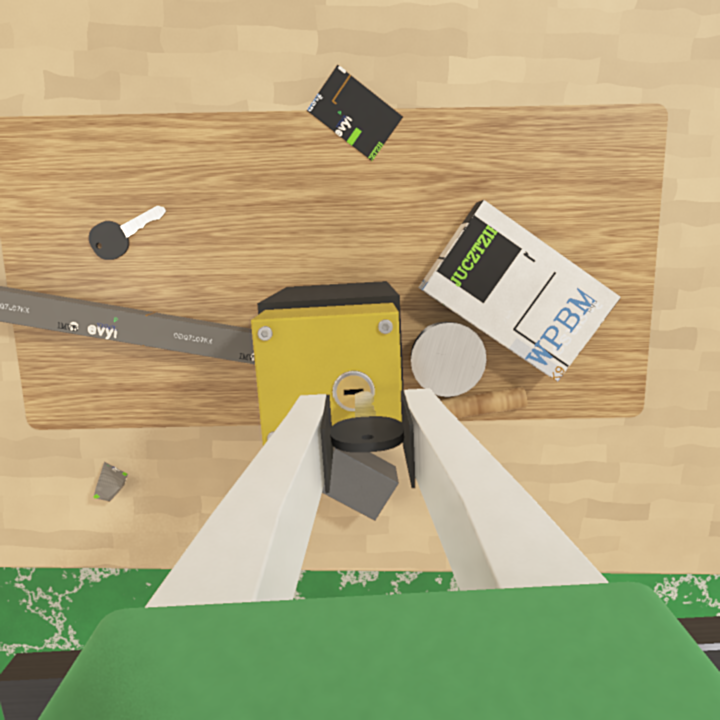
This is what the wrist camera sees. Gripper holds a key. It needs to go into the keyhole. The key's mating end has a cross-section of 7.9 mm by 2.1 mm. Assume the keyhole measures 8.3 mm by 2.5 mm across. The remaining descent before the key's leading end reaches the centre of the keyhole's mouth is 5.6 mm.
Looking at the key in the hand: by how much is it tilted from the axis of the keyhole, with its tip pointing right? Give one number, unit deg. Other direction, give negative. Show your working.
Tip at (365, 393)
50 mm back along its center line: (367, 442)
If it were straight, that would be at (367, 435)
The difference has a component of 0.3 px right
At about 3.22 px/mm, that's 0.3 / 3.22 = 0.1 mm
Its tail end leans asin(0.1 / 50) = 0° that way
Final answer: 0
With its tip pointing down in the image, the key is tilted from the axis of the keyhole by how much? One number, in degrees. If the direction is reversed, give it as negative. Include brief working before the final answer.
Tip at (365, 393)
50 mm back along its center line: (367, 442)
If it were straight, that would be at (367, 435)
The difference has a component of 7.3 px down in the image
At about 3.07 px/mm, that's 7.3 / 3.07 = 2.4 mm
Its tail end leans asin(2.4 / 50) = 3° that way, so its tip points up in the image
Final answer: -3
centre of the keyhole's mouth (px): (353, 391)
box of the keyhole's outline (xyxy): [343, 388, 363, 395]
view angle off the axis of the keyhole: 15 degrees
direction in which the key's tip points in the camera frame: [-0.01, -0.24, 0.97]
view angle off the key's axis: 18 degrees
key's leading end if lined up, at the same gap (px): (353, 395)
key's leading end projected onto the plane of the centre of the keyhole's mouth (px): (364, 390)
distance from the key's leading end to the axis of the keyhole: 4.6 mm
